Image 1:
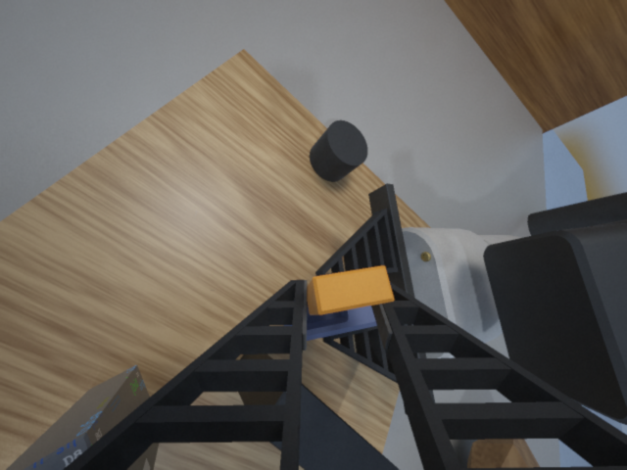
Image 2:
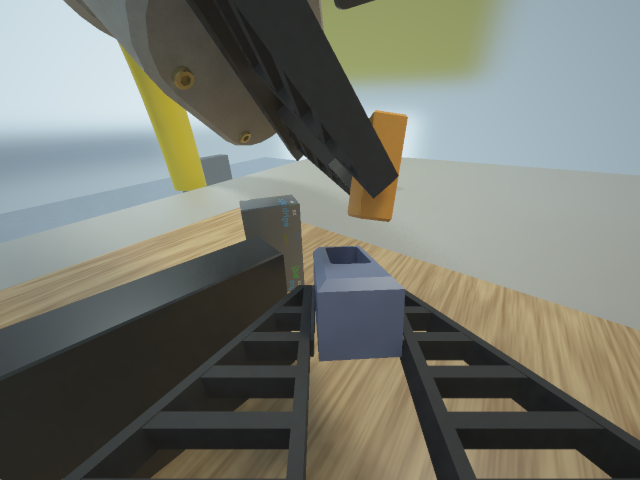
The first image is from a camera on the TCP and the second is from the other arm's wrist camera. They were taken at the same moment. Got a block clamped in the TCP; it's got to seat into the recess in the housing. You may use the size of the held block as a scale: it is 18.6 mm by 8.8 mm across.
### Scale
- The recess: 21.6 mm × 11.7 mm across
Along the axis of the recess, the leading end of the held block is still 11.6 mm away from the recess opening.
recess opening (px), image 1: (320, 311)
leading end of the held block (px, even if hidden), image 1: (333, 296)
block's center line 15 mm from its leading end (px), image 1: (343, 293)
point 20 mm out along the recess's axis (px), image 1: (333, 319)
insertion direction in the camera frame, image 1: [-0.16, 0.20, 0.97]
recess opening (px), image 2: (345, 254)
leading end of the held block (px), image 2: (366, 218)
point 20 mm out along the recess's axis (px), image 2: (345, 190)
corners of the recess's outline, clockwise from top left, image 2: (324, 247), (356, 246), (372, 263), (330, 264)
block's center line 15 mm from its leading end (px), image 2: (373, 167)
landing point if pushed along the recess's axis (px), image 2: (365, 256)
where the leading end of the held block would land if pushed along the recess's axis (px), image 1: (326, 294)
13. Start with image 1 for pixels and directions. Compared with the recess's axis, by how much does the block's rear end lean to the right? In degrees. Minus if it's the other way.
-3.6
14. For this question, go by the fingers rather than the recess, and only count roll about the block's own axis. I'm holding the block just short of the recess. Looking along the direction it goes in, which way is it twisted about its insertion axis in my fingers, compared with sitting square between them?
Counterclockwise
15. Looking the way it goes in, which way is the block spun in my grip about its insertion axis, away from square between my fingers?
Counterclockwise
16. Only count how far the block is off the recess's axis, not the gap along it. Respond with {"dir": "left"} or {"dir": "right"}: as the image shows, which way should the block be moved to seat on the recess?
{"dir": "left"}
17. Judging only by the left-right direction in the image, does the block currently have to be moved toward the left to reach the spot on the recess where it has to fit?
Yes
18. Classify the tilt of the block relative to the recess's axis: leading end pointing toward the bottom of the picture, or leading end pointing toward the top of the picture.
down
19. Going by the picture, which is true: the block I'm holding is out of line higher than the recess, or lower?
higher
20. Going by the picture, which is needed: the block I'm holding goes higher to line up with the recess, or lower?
lower
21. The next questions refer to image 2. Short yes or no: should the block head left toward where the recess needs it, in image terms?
Yes
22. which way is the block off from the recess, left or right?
right
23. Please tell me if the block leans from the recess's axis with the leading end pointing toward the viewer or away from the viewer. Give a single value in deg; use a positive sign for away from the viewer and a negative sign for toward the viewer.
-4.0
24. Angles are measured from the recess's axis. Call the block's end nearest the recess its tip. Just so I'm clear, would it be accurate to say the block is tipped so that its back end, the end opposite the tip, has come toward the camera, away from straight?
No
